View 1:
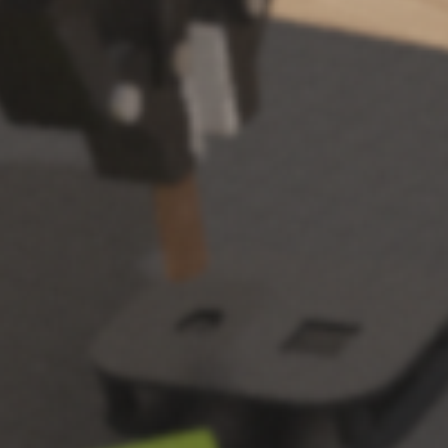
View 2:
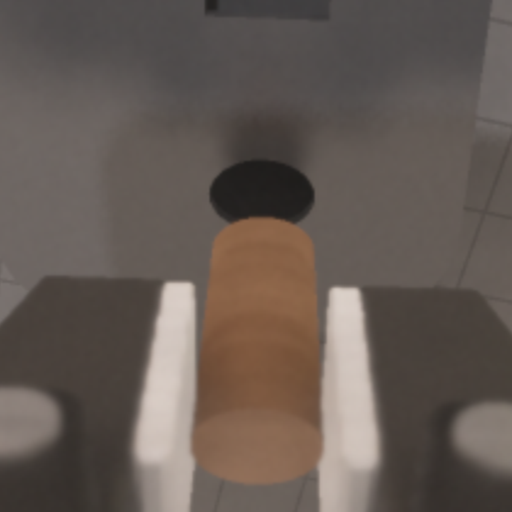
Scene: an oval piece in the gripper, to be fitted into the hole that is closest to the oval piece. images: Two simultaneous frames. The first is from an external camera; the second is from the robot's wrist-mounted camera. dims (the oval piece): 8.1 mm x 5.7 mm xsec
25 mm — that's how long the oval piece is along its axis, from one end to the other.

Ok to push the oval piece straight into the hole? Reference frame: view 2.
Yes. It's lined up and straight, so slide it straight in.
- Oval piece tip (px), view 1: (187, 269)
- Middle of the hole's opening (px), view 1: (200, 322)
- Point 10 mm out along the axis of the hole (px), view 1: (189, 263)
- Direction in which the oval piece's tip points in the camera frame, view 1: [0.10, 0.83, 0.54]
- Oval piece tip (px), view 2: (263, 249)
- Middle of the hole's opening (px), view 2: (262, 196)
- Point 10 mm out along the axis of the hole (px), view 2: (260, 250)
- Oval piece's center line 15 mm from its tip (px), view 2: (260, 353)
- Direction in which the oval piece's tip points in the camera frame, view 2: [-0.01, -0.51, 0.86]
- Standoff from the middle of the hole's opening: 9.1 mm
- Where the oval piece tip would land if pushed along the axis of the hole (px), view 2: (264, 200)
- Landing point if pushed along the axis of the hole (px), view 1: (196, 322)
